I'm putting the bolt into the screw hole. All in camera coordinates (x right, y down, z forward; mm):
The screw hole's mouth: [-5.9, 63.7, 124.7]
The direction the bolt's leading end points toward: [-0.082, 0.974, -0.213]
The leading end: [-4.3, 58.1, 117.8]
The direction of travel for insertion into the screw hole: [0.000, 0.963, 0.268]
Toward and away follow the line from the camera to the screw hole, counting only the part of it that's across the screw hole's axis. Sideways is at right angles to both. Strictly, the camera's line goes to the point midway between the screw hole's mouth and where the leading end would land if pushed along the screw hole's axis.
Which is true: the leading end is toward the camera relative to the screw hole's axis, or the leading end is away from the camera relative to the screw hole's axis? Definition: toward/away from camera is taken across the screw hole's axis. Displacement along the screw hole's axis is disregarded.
toward

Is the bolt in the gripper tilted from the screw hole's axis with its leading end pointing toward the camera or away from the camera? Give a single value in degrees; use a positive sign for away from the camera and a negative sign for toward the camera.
-27.6

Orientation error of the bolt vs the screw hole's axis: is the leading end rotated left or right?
left

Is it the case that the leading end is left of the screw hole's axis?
no
